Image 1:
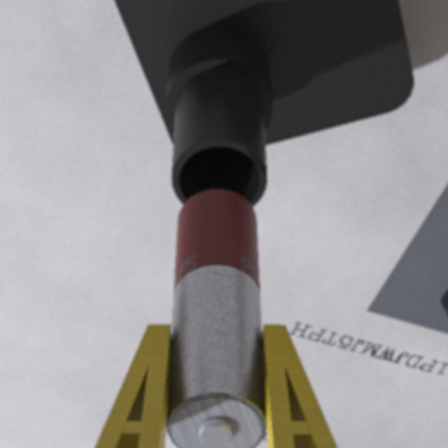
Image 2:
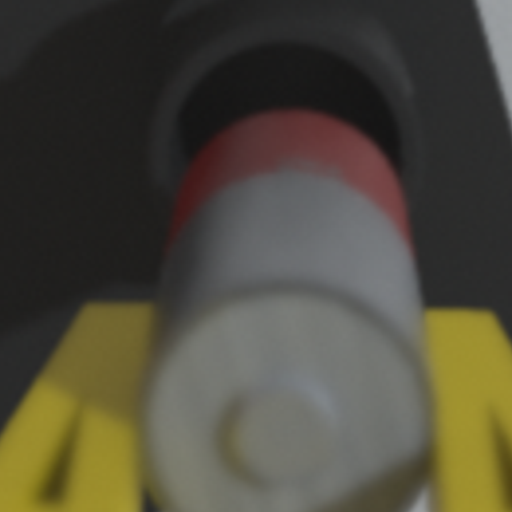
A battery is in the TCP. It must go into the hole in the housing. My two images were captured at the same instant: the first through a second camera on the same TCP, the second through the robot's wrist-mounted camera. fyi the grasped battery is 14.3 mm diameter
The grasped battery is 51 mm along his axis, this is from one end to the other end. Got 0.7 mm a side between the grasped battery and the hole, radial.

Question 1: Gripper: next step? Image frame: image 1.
Shift the battery 0.0018 m further from the camera. Then push it straight in.
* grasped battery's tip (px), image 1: (217, 221)
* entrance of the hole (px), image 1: (219, 181)
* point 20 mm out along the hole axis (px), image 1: (219, 246)
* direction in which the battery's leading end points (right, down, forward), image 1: [0.00, -0.68, 0.73]
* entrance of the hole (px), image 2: (285, 158)
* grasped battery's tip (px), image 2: (290, 223)
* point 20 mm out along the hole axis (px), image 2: (283, 208)
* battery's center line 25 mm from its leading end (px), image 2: (288, 312)
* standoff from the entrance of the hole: 0.0151 m
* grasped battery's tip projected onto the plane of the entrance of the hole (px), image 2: (291, 184)
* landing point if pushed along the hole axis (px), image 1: (217, 173)
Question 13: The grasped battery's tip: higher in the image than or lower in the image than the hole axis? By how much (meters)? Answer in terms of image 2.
0.0018 m lower
